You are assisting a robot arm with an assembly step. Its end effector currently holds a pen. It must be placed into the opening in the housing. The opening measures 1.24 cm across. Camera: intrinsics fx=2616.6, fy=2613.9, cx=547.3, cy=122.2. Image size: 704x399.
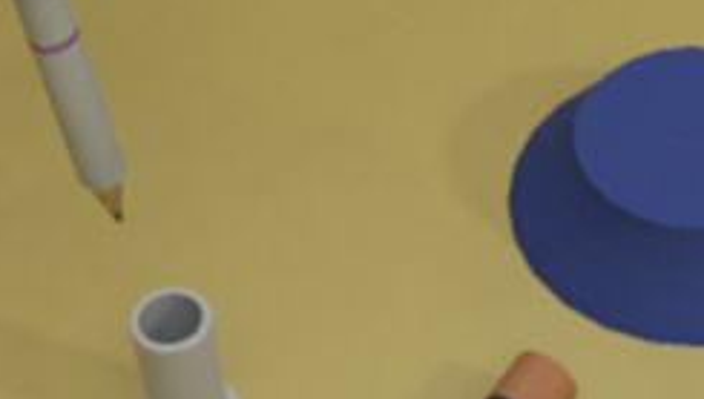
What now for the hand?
Tilt the pen's tail end 4.9° right and 2.3° to the near side, pivoting on its leading end. Shift the pen 5.4 mm right and 3.6 mm to the near side. Then guide it straight in.

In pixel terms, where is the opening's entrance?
(170, 318)

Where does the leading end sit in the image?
(119, 220)

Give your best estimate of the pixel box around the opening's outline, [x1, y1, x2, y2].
[137, 293, 203, 344]

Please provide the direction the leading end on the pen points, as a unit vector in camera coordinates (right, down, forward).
[0.11, 0.68, 0.73]

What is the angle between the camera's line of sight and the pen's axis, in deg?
43.6°

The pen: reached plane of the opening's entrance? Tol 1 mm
No

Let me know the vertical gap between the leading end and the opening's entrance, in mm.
26.7 mm

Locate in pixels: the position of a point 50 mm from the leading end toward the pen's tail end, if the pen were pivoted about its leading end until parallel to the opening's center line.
(77, 31)

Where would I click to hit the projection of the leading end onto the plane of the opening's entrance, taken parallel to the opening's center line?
(139, 310)
